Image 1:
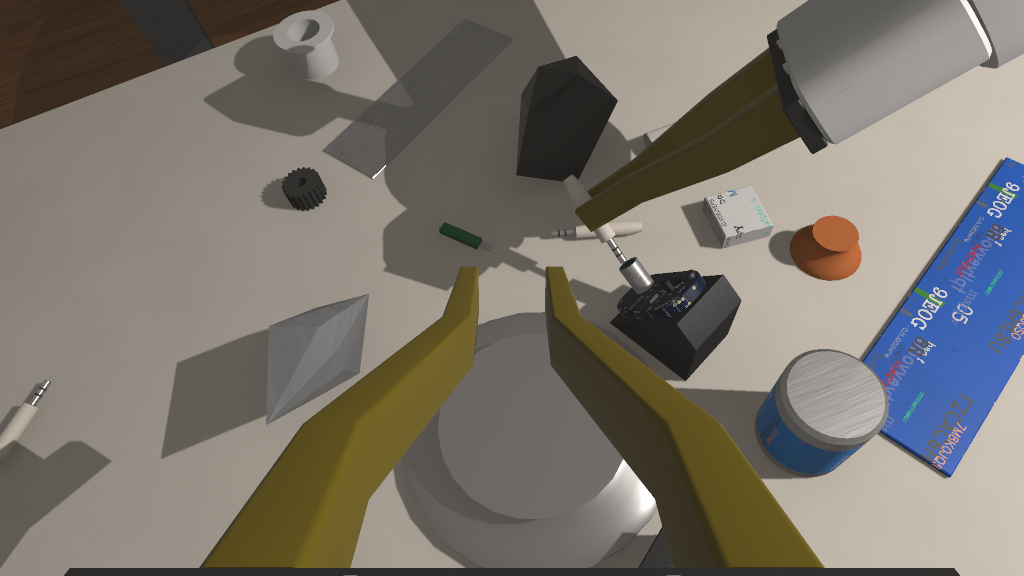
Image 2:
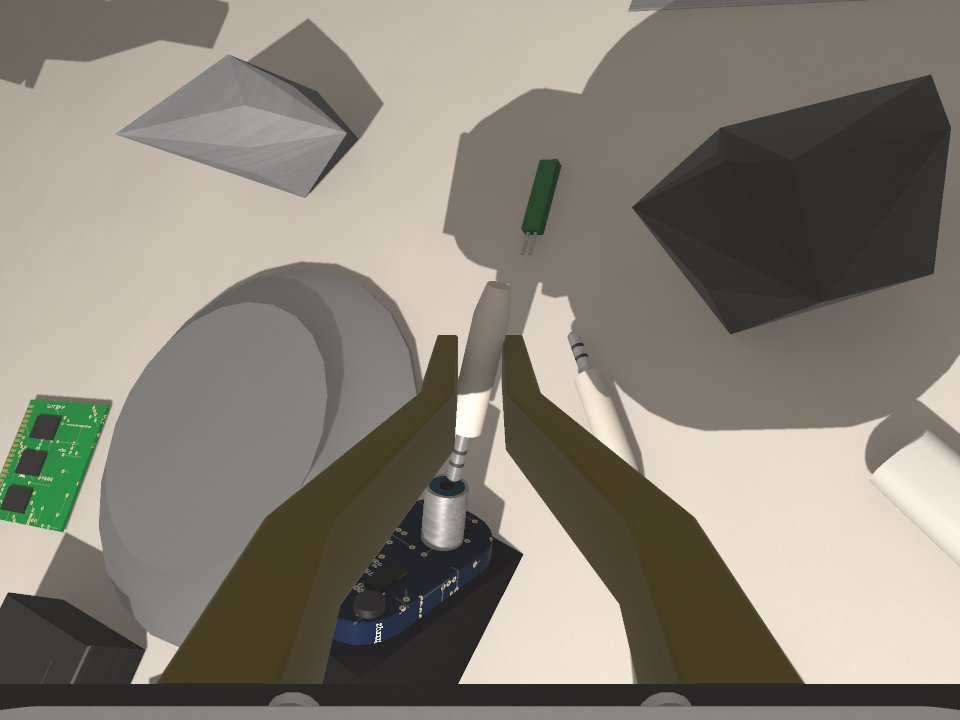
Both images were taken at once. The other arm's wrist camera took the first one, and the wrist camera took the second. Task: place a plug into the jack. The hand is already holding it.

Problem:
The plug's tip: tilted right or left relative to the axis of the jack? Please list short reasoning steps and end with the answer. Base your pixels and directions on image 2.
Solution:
Tip at x=453, y=478
30 mm back along its center line: x=479, y=366
If it were straight, that would be at x=464, y=364
The difference has a component of 15.2 px right
At about 4.47 px/mm, that's 15.2 / 4.47 = 3.4 mm
Its tail end leans asin(3.4 / 30) = 7° that way, so its tip points left
Answer: left

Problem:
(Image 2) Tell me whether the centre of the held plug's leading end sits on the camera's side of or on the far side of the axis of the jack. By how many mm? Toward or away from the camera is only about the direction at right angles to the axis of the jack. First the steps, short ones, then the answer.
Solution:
Image 2: tip at x=453, y=478, jack at x=447, y=485
Image 1: tip at x=624, y=262, jack at x=627, y=263
Let g be the gap along the axis, d the offset away from image 2's camera, and s the offset to the right in image 2
s ≈ 1.3 mm
In image 2 it looks 1.8 mm out along the axis: 0.84 g + 0.54 d = 1.8
In image 1 it looks -0.9 mm across the axis (right is positive): -0.91 d + 0.42 s = -0.9
Solving: g = 1.1 mm, d = 1.6 mm
Answer: far side, 1.6 mm
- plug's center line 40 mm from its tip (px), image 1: x=578, y=194
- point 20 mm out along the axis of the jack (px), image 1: x=603, y=231
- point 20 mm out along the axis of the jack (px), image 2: x=454, y=411
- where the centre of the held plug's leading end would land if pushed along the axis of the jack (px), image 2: x=452, y=482
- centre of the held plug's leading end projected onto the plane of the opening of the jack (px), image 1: x=625, y=264
